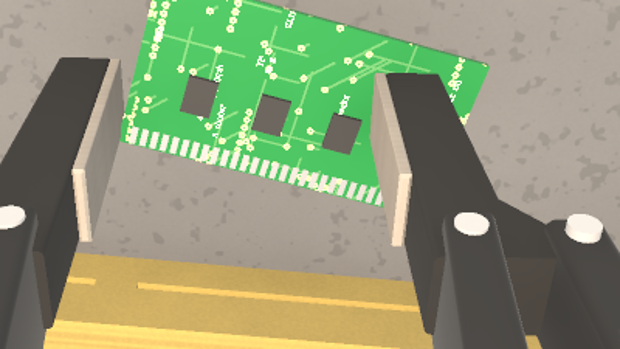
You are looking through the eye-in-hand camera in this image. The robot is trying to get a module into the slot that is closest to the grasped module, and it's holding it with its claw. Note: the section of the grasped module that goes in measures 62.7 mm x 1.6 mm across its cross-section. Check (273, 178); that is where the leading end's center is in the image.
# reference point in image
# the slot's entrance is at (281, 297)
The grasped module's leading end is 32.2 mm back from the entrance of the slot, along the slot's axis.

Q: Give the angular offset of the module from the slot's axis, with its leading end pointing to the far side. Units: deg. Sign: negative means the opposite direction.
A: -3

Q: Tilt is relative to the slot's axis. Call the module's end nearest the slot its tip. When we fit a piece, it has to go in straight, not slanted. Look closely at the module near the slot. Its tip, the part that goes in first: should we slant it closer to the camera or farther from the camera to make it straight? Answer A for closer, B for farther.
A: B

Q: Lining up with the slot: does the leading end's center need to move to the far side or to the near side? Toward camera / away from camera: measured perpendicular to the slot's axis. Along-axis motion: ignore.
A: Far side
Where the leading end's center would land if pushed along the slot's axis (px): (256, 305)
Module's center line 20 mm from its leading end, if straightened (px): (286, 88)
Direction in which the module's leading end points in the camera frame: [-0.28, 0.86, 0.43]
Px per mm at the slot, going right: 4.6

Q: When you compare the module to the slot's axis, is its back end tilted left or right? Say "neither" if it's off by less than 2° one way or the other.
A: Right

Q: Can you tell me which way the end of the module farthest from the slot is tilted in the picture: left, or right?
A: Right
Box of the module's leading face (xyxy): [122, 139, 418, 217]
